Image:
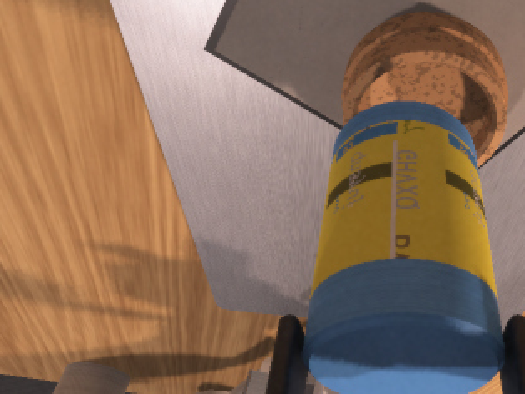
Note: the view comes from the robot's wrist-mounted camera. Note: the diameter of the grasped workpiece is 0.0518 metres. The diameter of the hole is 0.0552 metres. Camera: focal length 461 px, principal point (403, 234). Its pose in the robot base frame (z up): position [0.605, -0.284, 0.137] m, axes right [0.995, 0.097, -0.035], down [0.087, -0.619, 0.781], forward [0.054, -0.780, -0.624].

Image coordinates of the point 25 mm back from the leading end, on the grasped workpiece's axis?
(404, 207)
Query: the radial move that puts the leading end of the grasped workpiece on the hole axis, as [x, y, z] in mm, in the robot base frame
[7.7, -4.3, 0.0]
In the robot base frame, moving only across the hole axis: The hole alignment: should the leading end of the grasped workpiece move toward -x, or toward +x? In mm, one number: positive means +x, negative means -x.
7.7
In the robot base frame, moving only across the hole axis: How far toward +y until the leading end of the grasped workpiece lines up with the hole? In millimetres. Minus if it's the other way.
-4.3
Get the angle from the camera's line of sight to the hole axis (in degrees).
38.1
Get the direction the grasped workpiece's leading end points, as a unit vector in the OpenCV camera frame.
[0.00, -0.77, 0.64]
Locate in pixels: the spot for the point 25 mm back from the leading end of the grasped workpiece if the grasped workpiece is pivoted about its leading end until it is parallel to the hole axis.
(401, 208)
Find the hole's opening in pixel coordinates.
(423, 126)
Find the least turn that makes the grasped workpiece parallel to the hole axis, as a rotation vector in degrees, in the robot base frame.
[1, -2, 0]
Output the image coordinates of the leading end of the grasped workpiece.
(404, 157)
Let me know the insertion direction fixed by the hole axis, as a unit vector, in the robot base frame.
[0.00, 0.00, -1.00]
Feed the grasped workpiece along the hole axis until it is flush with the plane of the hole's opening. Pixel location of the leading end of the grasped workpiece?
(406, 116)
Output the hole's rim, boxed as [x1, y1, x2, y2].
[357, 65, 491, 175]
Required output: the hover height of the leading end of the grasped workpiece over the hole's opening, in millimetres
24.8
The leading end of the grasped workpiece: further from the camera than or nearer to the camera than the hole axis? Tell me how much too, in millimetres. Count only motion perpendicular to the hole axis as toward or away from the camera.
5.0 mm nearer
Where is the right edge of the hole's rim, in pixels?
(491, 128)
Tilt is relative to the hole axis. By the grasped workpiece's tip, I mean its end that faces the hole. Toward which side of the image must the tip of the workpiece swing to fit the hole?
Right
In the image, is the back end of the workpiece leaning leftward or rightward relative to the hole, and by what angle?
Rightward, 1.8°
